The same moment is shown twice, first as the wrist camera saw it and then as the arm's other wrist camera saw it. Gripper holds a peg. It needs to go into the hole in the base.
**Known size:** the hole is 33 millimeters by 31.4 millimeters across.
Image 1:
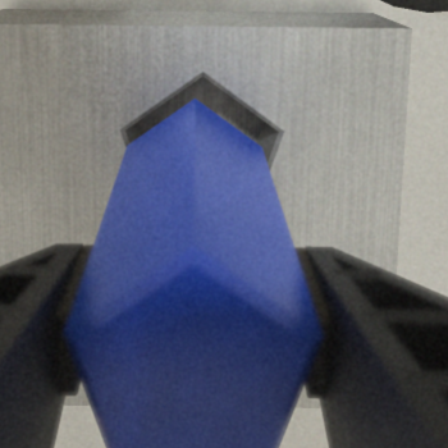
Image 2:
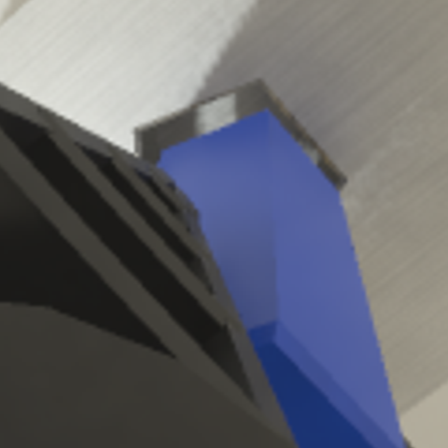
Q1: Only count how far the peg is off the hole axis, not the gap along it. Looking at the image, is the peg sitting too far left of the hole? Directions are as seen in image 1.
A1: Yes
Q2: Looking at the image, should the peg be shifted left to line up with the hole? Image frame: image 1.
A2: No
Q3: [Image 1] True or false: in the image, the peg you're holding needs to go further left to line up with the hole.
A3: False
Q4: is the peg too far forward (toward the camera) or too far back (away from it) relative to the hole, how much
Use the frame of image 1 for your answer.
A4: too far back, 1 mm
